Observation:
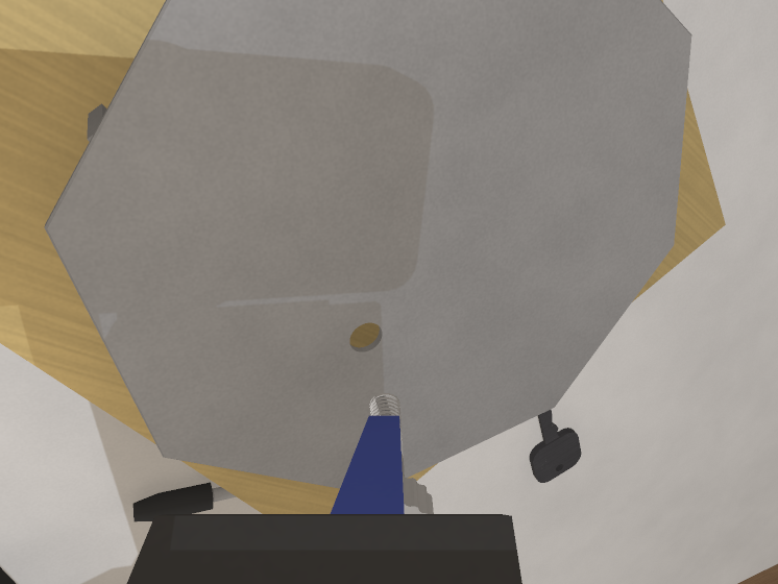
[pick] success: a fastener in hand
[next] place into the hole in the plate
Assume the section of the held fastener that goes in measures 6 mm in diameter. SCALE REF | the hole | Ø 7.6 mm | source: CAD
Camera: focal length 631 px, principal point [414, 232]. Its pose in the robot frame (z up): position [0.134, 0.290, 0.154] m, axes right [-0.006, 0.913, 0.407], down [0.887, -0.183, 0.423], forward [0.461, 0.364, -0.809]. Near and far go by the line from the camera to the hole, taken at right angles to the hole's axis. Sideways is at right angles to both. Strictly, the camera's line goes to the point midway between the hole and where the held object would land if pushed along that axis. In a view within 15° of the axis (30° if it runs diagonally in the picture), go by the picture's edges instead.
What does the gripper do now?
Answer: Swing the fastener's tail end 19° right and 9° farther from the camera, pivoting on its tip. Shift the fastener 4 mm right. Then push it straight in.
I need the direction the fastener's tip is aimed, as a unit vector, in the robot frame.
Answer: [0.01, 0.35, -0.94]
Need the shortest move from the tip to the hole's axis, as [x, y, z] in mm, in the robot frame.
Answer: [-1.8, 3.1, 0.0]
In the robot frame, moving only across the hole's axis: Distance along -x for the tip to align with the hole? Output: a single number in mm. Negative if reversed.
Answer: +2
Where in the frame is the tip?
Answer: [385, 403]
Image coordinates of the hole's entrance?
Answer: [366, 337]
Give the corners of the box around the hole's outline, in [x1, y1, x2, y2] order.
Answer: [349, 322, 382, 352]
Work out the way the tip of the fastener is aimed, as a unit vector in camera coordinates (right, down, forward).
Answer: [-0.06, -0.45, 0.89]
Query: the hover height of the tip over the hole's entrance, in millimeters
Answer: 19
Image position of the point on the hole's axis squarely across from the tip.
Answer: [400, 392]
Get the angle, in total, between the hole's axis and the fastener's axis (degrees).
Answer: 21
